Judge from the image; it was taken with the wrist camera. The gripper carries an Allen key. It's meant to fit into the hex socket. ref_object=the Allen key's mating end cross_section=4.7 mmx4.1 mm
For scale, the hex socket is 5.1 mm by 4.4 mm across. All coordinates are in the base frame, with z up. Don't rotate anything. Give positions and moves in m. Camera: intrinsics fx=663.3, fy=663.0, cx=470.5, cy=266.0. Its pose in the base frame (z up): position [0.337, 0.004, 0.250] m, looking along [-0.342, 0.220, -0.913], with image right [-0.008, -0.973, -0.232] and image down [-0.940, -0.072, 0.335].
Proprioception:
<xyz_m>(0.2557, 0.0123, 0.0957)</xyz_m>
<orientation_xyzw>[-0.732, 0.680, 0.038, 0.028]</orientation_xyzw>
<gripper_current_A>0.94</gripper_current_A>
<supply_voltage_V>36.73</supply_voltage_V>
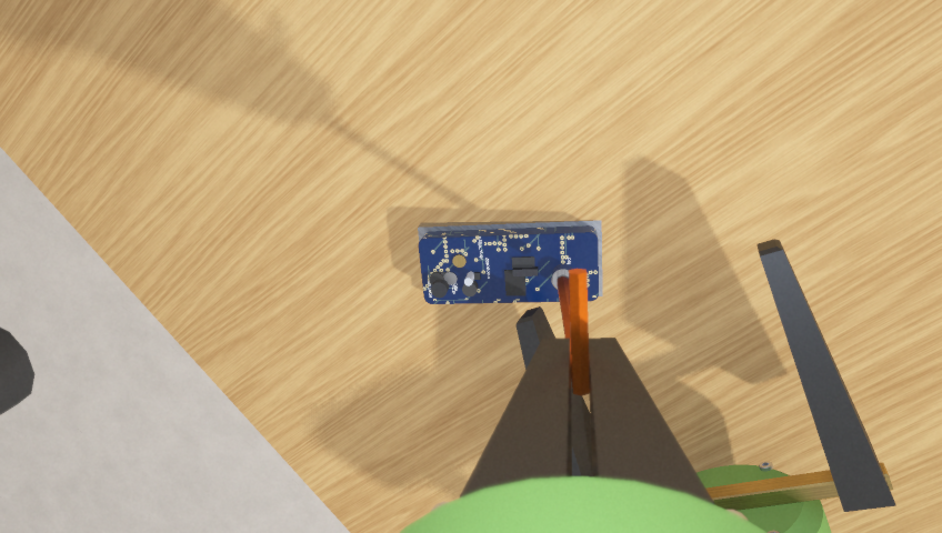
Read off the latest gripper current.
0.94 A

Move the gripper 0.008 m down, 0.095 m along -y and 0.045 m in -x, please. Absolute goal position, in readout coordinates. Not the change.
(0.2107, -0.0827, 0.0877)

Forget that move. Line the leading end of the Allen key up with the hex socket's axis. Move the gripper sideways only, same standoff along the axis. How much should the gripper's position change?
(-0.0027, -0.0002, 0.0000)
